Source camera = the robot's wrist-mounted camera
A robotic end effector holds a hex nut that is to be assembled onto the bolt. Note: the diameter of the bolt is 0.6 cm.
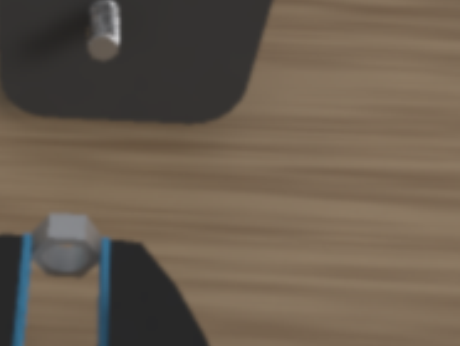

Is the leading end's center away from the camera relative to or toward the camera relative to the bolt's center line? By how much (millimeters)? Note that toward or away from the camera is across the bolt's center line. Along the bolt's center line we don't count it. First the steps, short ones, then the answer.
Leading end at (66, 232), bolt at (103, 48)
Gap along the axis ≈ 43.2 mm
Pushed straight on, it lands at (77, 60)
Its miss has a component of 12.9 px away from the camera
Scale that way ≈ 4.41 px/mm
Offset = 12.9 / 4.41 = 2.9 mm
Answer: 2.9 mm away
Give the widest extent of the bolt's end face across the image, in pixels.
31
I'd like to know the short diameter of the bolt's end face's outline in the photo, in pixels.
26
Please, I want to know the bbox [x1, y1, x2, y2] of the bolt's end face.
[88, 35, 118, 61]
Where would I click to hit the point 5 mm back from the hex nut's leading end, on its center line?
(65, 257)
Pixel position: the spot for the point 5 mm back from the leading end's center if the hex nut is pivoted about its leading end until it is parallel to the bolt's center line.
(65, 257)
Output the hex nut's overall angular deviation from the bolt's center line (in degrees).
0
